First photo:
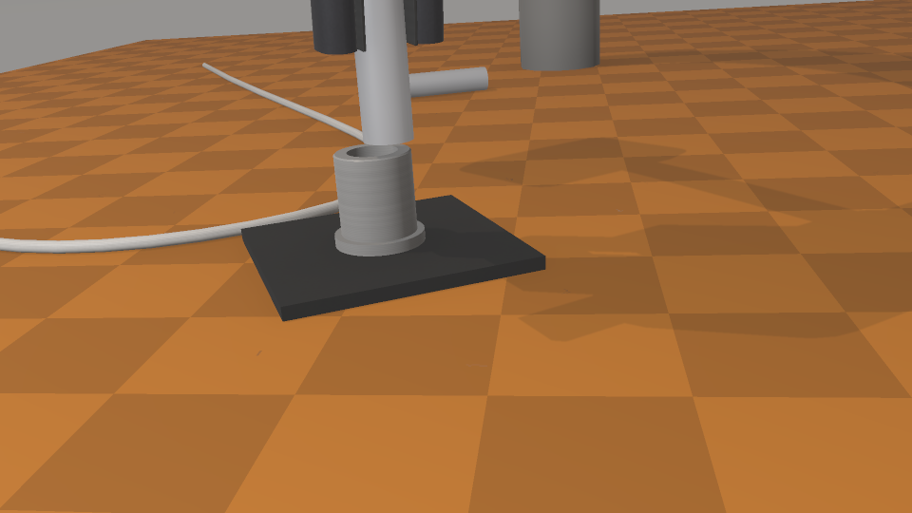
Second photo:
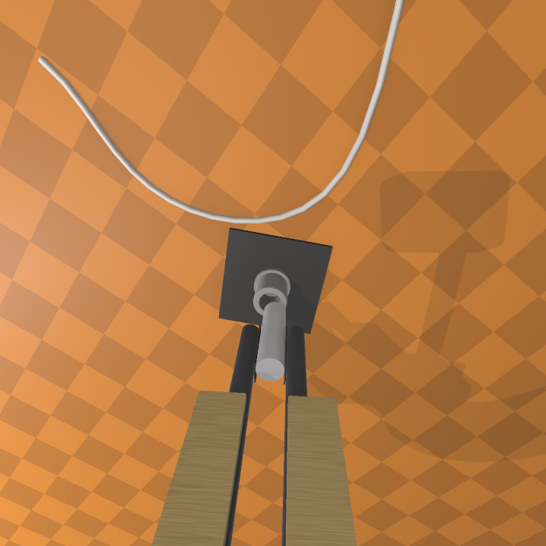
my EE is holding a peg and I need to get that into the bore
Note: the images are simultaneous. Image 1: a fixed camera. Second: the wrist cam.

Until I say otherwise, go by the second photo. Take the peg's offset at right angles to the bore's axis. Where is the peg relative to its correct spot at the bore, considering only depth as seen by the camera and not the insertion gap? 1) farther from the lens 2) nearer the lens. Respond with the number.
1
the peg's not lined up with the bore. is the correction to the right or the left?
to the left
